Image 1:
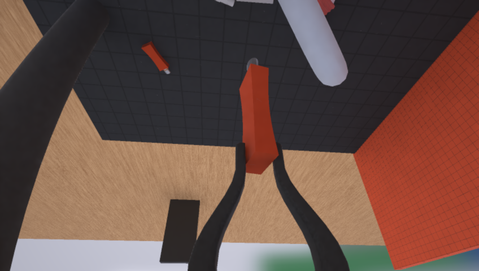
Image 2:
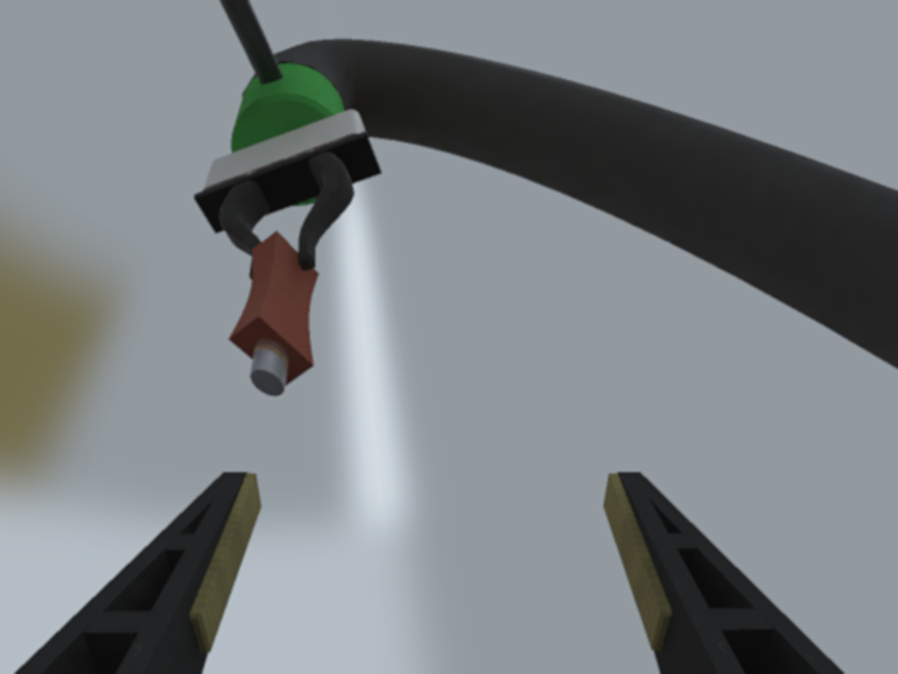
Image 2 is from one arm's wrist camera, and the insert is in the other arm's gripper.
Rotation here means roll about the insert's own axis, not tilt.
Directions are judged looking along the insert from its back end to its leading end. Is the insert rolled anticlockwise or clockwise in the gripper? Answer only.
clockwise
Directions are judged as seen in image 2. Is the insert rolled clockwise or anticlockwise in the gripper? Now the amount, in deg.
18° anticlockwise
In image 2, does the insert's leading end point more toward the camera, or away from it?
toward
